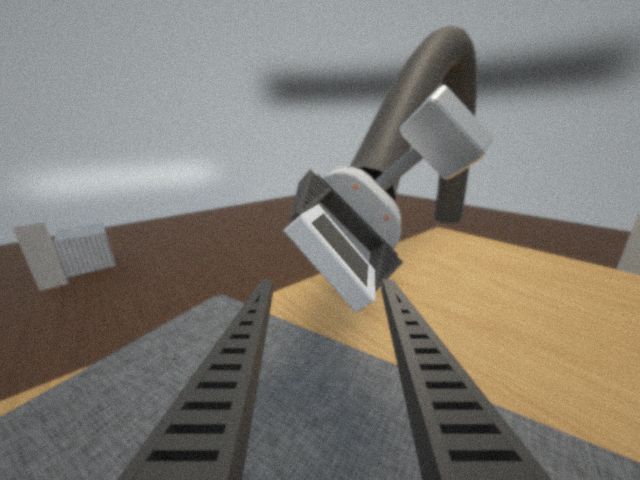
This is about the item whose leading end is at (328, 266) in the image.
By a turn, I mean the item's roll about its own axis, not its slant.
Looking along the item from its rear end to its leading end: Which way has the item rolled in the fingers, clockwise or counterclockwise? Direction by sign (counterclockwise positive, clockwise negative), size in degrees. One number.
4
